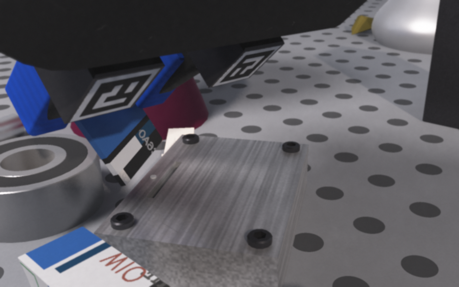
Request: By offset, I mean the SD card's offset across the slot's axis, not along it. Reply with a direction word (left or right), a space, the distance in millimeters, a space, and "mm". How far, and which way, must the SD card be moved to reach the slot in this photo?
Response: right 6.2 mm
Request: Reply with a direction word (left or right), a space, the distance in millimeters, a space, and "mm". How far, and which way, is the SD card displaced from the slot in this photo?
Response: left 6.2 mm
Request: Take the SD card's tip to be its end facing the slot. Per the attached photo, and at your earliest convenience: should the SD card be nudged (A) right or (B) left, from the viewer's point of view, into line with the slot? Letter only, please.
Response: A
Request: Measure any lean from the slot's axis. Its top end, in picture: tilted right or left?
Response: left
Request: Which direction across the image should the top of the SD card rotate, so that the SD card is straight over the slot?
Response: Right
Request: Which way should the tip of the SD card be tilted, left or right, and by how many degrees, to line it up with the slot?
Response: Left, 27 degrees
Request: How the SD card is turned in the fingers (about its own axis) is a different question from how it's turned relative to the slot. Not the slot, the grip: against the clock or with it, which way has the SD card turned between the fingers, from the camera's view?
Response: against
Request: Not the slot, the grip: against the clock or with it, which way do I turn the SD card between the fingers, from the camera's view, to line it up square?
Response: with
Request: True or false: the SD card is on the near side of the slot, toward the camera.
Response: False
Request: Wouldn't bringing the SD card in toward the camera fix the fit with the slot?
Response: Yes
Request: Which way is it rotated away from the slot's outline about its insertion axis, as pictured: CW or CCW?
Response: CW
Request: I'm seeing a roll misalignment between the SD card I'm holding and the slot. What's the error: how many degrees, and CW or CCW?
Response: 9° CW
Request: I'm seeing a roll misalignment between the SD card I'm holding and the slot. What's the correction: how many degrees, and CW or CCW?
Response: 9° CCW
